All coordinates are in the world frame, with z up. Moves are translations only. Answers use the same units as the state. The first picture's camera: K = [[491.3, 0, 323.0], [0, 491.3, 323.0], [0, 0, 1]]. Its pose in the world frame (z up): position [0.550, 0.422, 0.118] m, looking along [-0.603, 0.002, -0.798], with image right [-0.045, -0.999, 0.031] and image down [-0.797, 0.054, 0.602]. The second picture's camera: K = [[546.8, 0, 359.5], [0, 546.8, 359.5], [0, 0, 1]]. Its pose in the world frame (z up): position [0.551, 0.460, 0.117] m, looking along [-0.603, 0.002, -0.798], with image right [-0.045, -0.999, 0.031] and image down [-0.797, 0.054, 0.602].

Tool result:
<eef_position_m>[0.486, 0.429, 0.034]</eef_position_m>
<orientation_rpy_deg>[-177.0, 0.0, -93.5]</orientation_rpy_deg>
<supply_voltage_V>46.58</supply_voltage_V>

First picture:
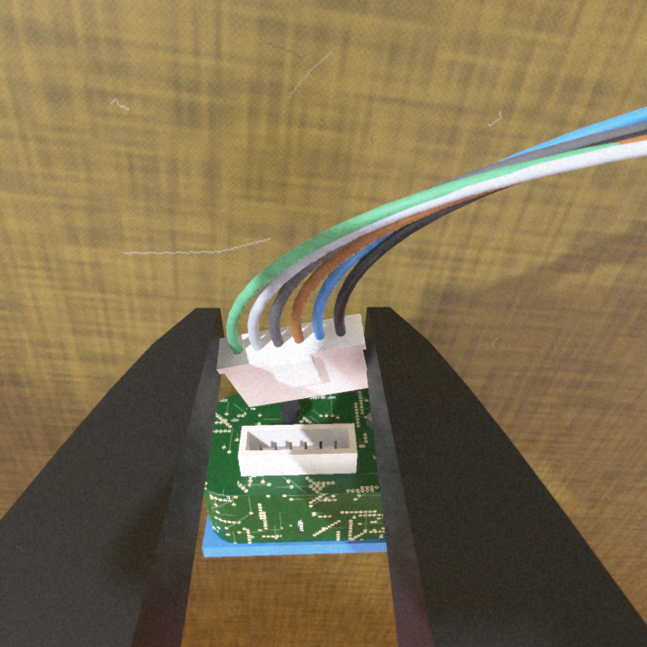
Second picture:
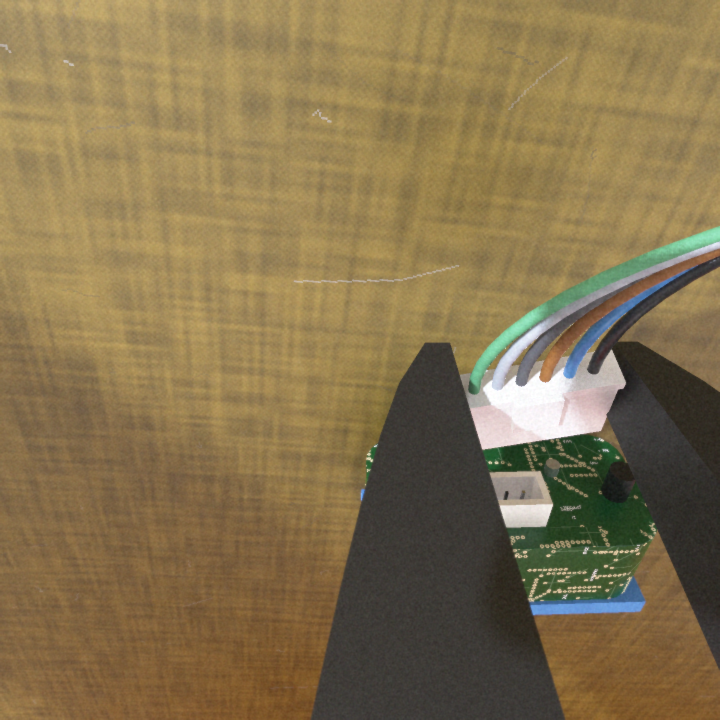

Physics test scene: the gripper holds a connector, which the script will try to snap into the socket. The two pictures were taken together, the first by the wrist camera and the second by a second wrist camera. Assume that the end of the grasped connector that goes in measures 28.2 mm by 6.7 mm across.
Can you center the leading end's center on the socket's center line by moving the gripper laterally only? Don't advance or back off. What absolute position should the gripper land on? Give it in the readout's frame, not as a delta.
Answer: [0.486, 0.432, 0.026]
